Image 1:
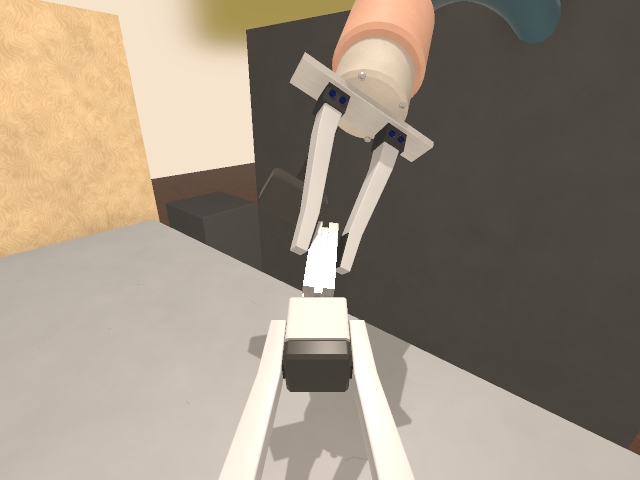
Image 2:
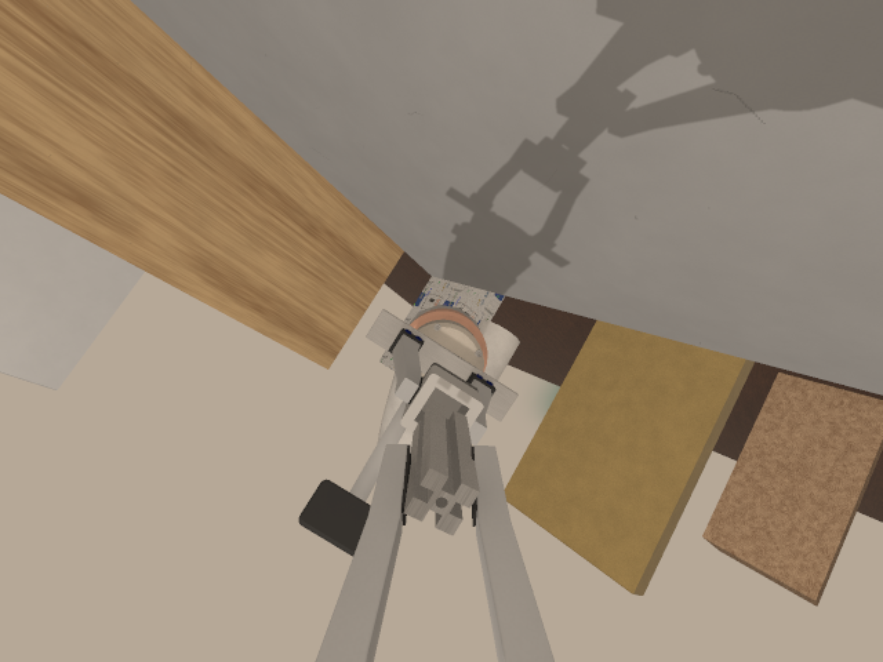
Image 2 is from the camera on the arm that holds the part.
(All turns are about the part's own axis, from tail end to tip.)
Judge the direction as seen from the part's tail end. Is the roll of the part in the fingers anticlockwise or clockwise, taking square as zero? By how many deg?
27.3 deg clockwise

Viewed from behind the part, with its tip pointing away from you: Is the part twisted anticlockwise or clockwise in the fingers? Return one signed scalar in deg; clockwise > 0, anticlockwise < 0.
27.3

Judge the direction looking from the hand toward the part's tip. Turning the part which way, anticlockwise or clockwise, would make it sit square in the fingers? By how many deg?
27.3 deg anticlockwise

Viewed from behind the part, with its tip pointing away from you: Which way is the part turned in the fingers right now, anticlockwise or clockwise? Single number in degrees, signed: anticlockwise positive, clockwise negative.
-27.3
